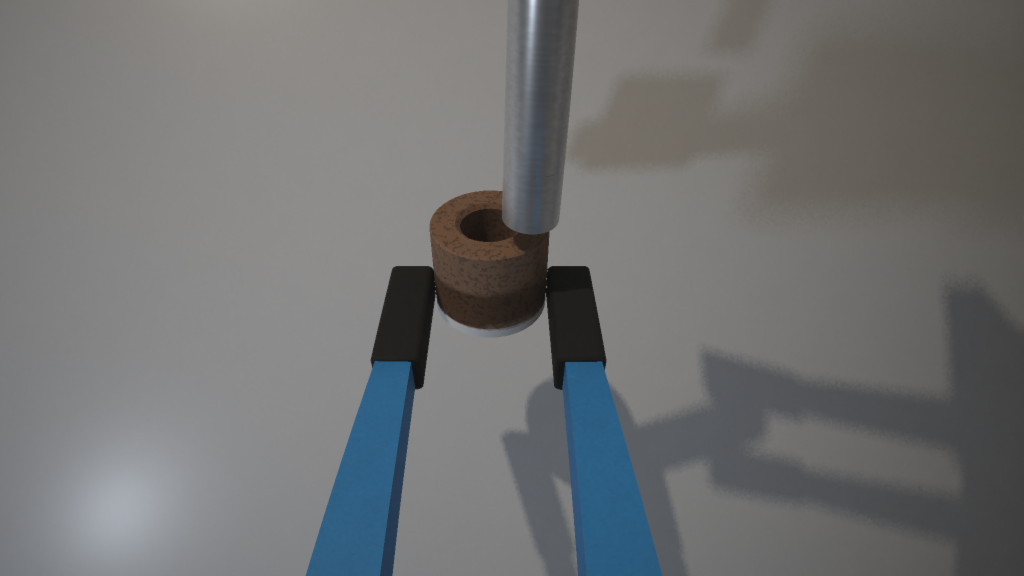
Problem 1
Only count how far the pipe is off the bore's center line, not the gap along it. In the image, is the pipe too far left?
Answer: No

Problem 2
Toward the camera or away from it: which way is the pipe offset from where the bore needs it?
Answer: Toward

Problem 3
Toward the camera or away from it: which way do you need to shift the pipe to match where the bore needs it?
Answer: Away

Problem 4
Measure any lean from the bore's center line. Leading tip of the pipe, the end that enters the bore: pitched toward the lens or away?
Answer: Away

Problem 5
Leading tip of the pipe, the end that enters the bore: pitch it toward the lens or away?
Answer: Toward the lens
